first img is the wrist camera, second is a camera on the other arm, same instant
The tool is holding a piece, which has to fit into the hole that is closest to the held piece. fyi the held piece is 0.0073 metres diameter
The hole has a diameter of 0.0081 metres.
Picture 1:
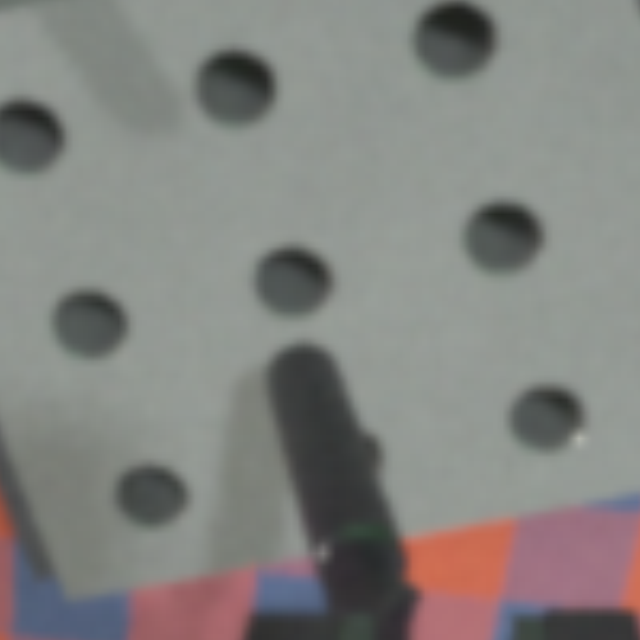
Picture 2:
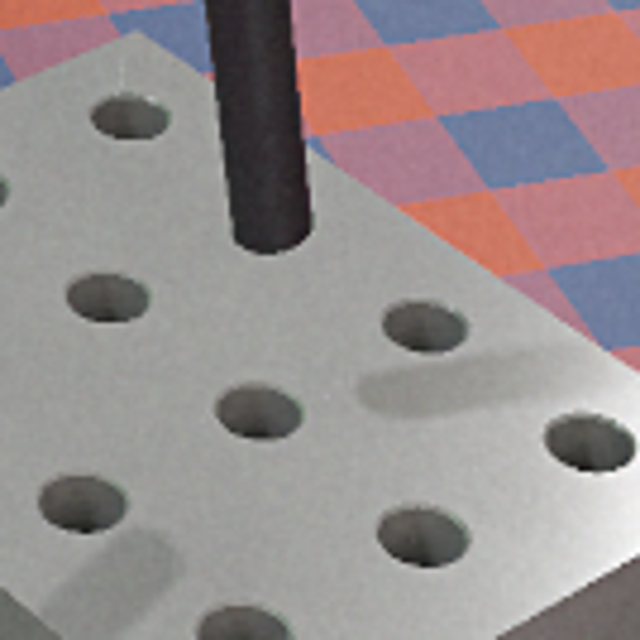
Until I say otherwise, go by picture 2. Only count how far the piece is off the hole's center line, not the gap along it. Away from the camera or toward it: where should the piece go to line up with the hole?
Toward it

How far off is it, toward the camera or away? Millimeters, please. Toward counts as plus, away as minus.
-2 mm

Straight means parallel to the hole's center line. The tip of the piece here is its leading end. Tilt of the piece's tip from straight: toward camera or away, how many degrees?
Toward, 4°

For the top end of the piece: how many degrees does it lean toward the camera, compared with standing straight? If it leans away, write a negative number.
-4°

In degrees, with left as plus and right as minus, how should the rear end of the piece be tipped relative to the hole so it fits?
-13°

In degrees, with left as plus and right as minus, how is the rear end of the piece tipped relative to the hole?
+13°
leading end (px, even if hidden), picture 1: [301, 376]
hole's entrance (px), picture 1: [292, 283]
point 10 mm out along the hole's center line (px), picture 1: [286, 331]
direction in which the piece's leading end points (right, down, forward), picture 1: [-0.19, -0.35, 0.92]
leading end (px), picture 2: [273, 237]
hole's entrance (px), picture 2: [259, 410]
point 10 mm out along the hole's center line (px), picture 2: [271, 324]
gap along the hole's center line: 18 mm
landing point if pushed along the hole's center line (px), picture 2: [251, 397]
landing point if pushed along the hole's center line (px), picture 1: [311, 285]

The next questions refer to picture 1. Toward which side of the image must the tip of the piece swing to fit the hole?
Right

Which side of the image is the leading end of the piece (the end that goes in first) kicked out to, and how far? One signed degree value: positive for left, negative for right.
9°
